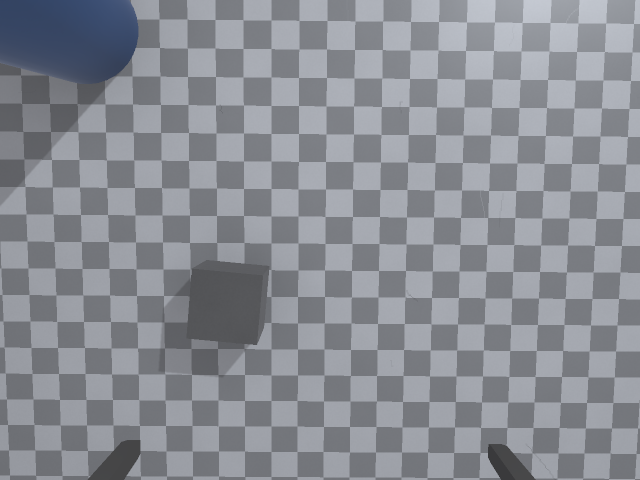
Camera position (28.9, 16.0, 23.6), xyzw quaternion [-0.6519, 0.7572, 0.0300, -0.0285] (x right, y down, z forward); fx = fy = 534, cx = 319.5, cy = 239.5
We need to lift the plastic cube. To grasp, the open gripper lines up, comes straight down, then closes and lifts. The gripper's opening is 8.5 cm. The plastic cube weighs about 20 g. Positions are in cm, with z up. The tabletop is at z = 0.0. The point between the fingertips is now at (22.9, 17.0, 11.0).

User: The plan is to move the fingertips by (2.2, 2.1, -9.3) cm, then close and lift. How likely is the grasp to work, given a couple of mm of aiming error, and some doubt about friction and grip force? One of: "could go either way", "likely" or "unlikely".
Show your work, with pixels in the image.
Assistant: Open fingertips: (154, 298) and (359, 300)
Their height above the table: 1.7 cm
Way in: clear.
The fingers overlap it by 1.1 cm from their tips.
Width at the pads: 2.7 cm
Once gripped, the pads press on it head-on.
Weight: about 20 g
Center of mass: (230, 300), 0.1 cm horizontally from the middle of where it's gripped
The pads can hold that.
Answer: likely

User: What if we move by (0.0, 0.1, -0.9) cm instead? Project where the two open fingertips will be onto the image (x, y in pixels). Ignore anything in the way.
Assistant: (146, 430) and (471, 433)

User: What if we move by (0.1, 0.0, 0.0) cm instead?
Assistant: (139, 442) and (487, 445)

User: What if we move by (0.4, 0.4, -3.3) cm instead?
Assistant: (160, 387) and (438, 390)
